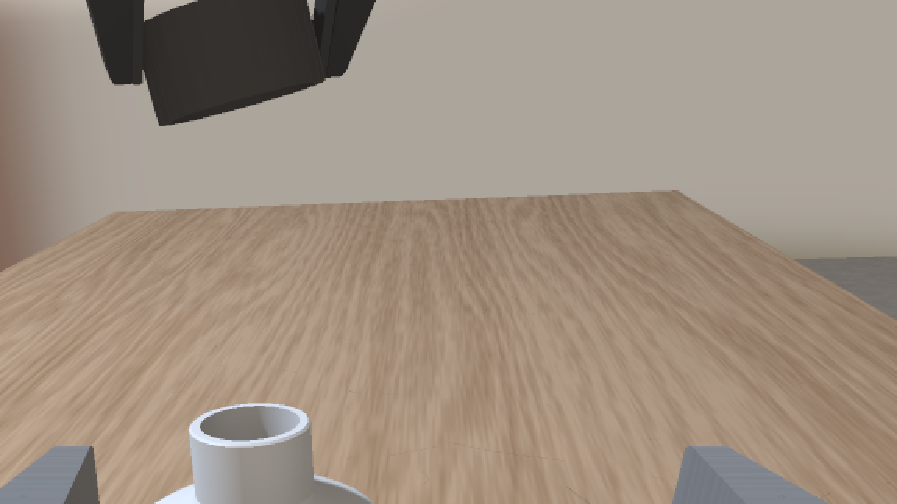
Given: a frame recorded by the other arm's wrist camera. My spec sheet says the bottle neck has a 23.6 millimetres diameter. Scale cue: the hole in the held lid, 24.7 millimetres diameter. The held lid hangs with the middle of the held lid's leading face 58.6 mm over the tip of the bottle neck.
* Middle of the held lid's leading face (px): (242, 103)
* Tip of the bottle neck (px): (249, 422)
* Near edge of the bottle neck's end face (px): (250, 443)
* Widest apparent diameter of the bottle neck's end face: 117 px
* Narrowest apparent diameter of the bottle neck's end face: 40 px
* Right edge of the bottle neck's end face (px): (308, 418)
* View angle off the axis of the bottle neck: 70°
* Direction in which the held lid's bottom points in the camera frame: [0.25, 0.93, 0.27]
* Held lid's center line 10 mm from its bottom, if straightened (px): (237, 37)
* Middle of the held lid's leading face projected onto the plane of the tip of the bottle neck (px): (265, 437)

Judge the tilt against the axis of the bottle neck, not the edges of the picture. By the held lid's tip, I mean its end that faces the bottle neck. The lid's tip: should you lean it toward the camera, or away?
away

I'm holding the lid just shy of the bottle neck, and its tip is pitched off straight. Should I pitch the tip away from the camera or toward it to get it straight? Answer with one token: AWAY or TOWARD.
AWAY

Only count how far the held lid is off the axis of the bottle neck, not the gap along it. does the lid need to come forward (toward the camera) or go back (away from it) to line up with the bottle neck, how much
back, 9 mm

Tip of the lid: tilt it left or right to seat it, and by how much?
Left by 11°

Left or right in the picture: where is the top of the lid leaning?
Left

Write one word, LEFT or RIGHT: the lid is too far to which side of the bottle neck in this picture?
RIGHT

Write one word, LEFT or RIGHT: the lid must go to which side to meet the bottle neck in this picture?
LEFT
